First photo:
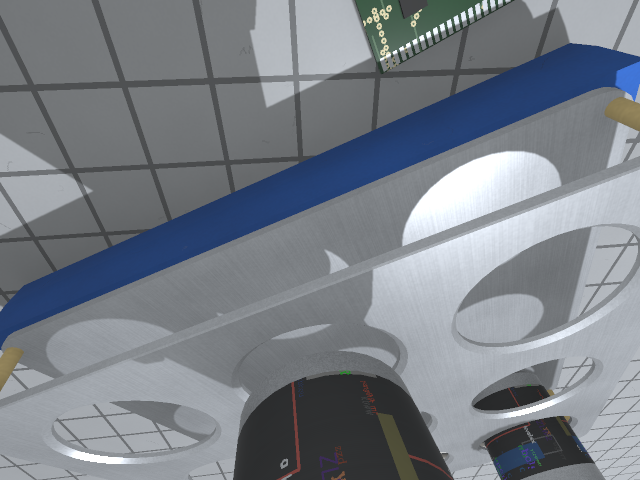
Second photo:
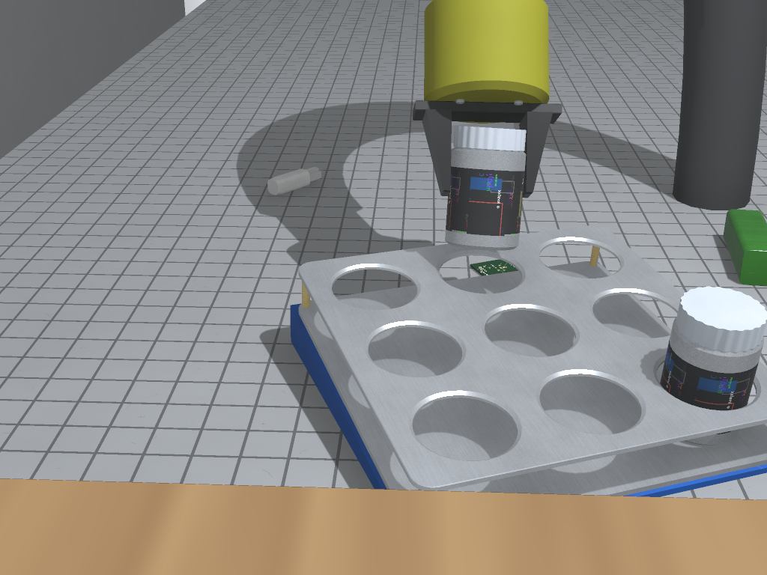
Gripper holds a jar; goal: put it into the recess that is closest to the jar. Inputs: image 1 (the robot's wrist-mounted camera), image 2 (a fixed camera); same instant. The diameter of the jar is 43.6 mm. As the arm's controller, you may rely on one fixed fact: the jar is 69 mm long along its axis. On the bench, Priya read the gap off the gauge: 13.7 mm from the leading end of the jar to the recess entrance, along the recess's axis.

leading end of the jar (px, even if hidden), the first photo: (326, 416)
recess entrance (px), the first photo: (322, 376)
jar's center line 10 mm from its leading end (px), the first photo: (333, 452)
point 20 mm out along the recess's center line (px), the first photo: (333, 450)
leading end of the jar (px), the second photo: (481, 245)
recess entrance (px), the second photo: (480, 270)
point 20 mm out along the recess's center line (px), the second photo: (483, 241)
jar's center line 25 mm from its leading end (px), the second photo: (484, 203)
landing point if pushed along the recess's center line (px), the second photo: (479, 265)
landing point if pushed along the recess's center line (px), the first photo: (319, 366)
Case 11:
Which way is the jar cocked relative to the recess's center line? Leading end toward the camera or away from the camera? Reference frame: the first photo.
away
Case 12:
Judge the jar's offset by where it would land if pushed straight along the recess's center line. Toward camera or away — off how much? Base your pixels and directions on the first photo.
6.0 mm toward the camera.
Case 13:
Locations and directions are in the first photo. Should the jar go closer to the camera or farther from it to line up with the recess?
Farther
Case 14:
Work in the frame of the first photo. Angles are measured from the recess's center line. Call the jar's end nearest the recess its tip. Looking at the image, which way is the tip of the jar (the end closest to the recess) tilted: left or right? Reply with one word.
left
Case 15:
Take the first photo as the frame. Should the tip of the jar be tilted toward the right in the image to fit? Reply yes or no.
yes
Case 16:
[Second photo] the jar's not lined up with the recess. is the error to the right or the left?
to the left
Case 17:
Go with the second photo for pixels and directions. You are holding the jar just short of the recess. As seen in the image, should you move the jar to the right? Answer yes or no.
Yes
